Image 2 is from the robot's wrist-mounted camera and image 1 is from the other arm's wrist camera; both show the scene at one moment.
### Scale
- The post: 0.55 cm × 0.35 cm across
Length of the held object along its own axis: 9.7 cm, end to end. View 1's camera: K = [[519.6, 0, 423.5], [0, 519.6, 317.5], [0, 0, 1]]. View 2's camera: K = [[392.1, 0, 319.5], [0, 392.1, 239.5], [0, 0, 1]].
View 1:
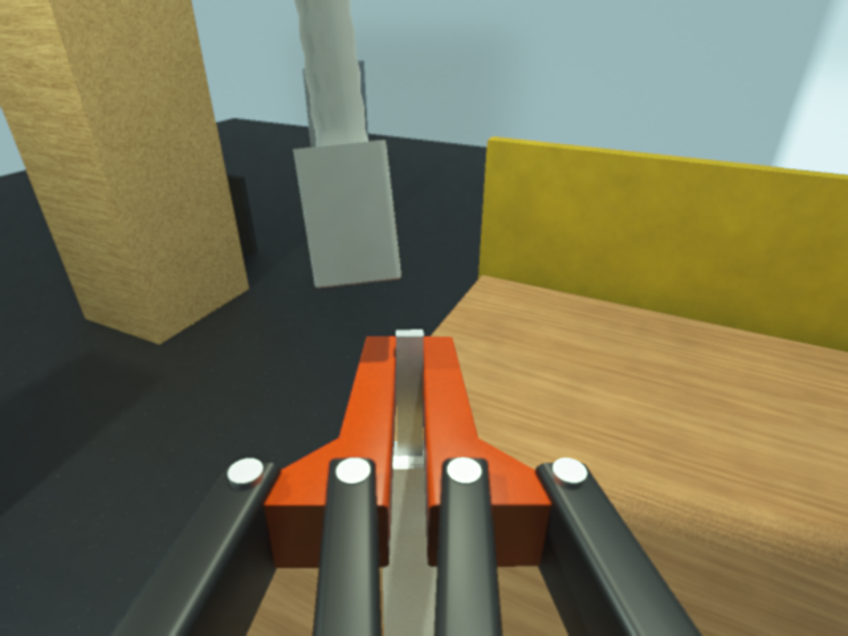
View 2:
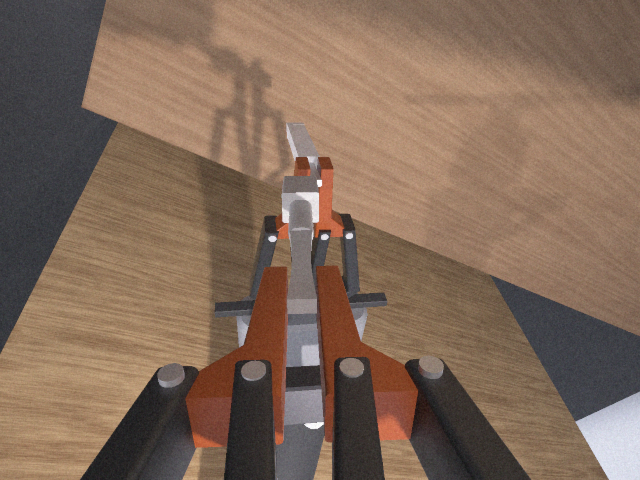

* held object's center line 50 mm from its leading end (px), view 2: (301, 232)
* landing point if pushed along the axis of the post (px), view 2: (297, 181)
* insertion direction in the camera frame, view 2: [-0.16, -0.50, 0.85]
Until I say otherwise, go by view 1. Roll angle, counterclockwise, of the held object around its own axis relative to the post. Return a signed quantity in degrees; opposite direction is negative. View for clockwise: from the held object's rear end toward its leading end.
0
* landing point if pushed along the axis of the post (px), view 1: (361, 330)
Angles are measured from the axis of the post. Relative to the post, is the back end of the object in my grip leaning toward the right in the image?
No
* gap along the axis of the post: 11 mm
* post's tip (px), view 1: (409, 333)
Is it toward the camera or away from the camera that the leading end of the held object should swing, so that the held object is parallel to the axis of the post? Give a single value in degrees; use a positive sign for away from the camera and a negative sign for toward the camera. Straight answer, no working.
4
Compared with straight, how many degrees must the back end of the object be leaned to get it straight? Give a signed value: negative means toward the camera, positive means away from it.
-4°
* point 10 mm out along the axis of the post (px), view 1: (409, 285)
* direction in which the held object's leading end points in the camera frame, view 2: [-0.05, -0.44, 0.90]
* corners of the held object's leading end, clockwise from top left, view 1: (324, 275), (400, 267), (401, 279), (314, 288)
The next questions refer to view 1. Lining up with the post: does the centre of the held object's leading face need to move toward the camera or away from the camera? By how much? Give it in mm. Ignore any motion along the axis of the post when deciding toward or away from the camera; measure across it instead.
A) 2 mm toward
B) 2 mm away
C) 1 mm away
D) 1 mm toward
A
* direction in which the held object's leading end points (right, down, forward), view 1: [0.10, 0.96, 0.25]
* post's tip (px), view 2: (316, 183)
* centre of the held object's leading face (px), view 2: (300, 189)
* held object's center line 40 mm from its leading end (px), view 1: (330, 58)
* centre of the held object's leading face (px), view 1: (360, 277)
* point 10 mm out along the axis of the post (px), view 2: (319, 190)
